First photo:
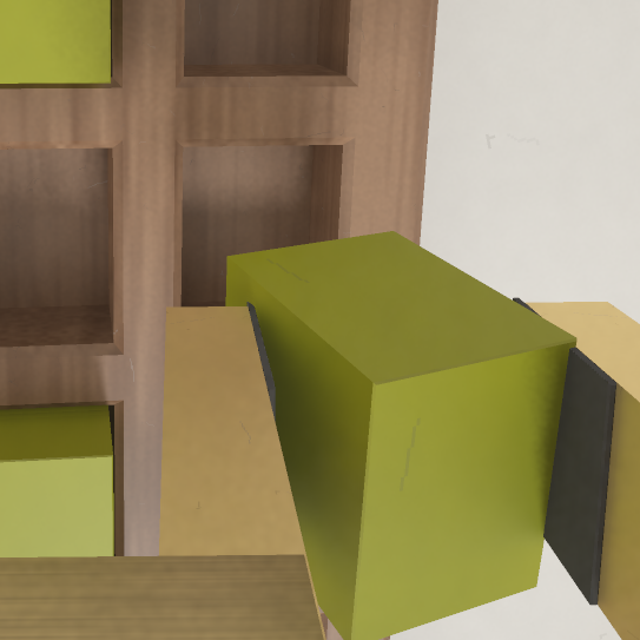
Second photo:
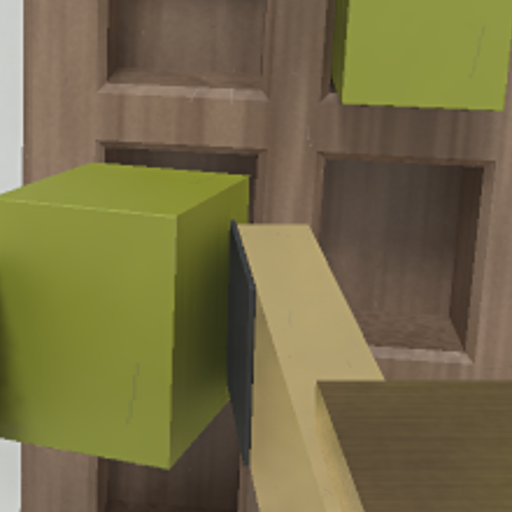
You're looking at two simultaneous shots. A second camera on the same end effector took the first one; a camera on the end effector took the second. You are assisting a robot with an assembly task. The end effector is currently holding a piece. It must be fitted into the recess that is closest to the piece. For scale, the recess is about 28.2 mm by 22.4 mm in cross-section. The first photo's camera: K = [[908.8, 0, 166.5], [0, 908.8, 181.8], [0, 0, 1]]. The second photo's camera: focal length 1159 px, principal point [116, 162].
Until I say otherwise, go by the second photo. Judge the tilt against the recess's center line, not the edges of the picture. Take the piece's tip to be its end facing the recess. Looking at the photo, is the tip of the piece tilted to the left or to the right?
To the right.
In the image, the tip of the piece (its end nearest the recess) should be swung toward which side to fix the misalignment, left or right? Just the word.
left
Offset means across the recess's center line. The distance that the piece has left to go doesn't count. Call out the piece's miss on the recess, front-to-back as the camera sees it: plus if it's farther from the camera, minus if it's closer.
-4 mm
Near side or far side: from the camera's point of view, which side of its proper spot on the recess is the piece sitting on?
Near side
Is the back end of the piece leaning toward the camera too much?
Yes
